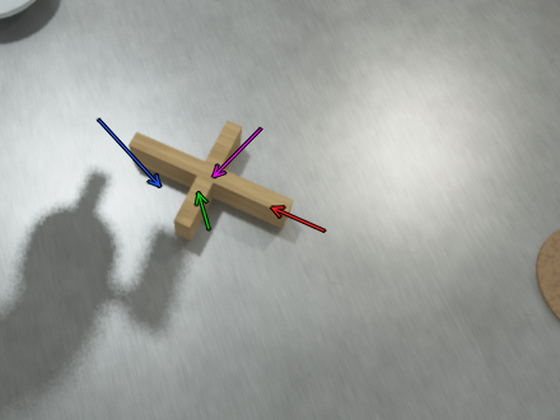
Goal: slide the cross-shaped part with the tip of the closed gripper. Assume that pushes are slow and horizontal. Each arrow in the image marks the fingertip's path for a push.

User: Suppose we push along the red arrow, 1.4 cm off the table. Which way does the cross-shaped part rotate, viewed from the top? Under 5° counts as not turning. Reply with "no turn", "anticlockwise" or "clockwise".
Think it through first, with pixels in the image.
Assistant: The push goes from [323, 230] to [272, 207].
In the image, it goes mostly left.
The center of mass is at [209, 179].
The push's line passes through the center of mass.
Pushing left, through the center of mass, slides it with almost no turn.
Answer: no turn
